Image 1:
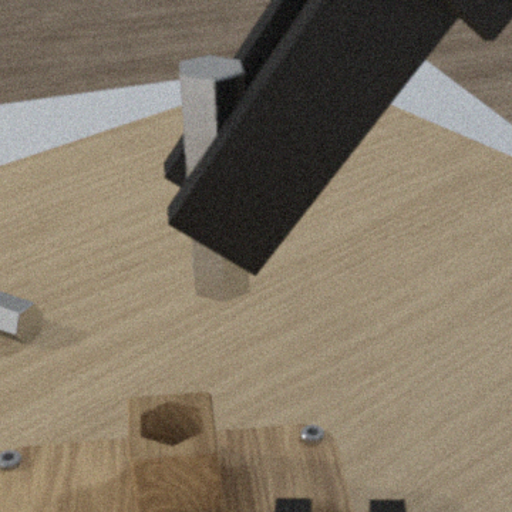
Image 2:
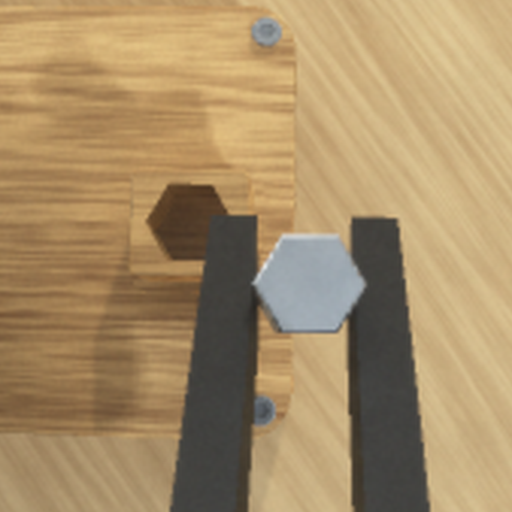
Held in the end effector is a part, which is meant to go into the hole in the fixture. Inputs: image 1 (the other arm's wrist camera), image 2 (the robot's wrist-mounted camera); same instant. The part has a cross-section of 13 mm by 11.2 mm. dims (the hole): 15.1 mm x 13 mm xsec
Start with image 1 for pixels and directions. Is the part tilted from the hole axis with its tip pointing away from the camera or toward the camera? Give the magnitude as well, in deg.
toward, 2.2 degrees
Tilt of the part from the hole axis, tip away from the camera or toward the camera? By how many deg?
toward, 2.2 degrees
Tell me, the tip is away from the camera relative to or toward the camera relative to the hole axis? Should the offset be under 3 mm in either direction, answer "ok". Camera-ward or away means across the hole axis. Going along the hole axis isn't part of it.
away
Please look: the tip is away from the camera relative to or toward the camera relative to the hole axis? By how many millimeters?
away, 19 mm
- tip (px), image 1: (221, 287)
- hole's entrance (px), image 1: (171, 423)
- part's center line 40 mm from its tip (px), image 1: (212, 90)
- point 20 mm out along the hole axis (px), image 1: (161, 345)
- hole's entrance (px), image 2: (189, 222)
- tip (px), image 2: (296, 296)
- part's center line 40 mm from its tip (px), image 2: (308, 285)
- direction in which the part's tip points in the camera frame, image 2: [-0.02, 0.08, 1.00]
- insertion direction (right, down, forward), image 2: [0.02, 0.10, 0.99]
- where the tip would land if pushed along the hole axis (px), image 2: (297, 301)
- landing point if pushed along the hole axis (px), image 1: (226, 365)
